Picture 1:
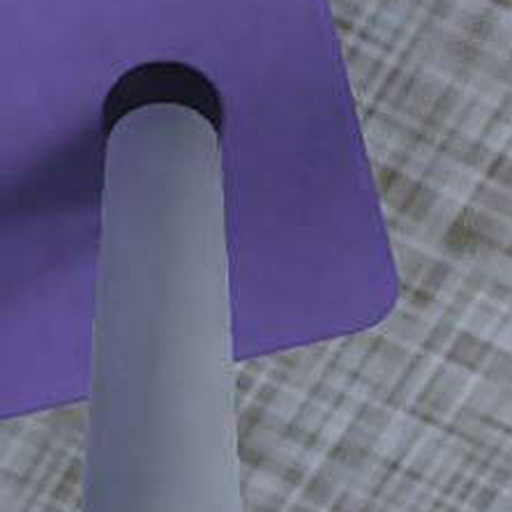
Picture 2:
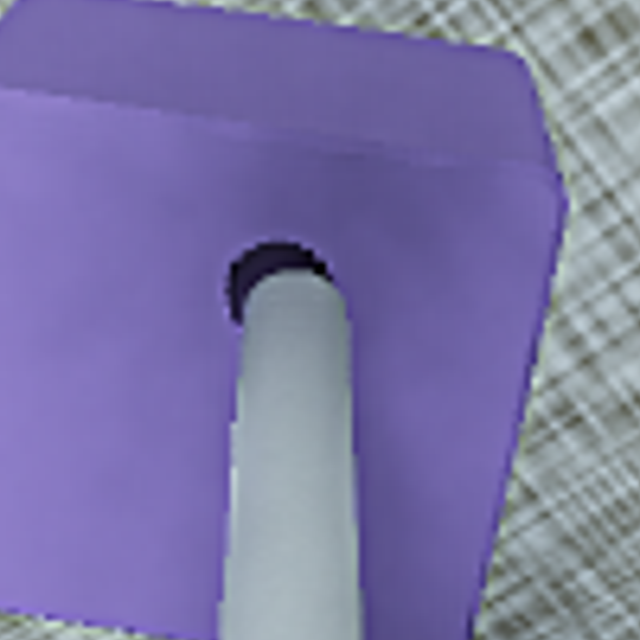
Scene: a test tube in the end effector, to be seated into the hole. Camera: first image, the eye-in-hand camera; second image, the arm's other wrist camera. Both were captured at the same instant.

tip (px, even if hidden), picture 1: [163, 149]
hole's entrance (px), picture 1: [162, 117]
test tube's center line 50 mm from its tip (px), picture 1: [161, 478]
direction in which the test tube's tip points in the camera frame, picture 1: [-0.01, -0.38, 0.93]
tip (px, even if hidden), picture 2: [295, 312]
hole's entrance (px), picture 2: [279, 294]
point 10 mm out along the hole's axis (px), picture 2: [273, 333]
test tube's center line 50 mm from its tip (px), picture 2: [291, 598]
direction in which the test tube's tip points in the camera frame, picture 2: [-0.01, -0.38, 0.93]
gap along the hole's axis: 3.0 mm
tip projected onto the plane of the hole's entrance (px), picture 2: [296, 300]
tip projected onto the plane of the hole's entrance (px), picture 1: [162, 137]
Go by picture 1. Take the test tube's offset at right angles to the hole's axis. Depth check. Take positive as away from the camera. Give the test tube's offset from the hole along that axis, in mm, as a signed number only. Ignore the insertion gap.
+2.1
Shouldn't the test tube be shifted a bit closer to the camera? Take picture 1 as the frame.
Yes
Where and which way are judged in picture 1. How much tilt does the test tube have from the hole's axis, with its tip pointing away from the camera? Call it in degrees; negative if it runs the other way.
-4
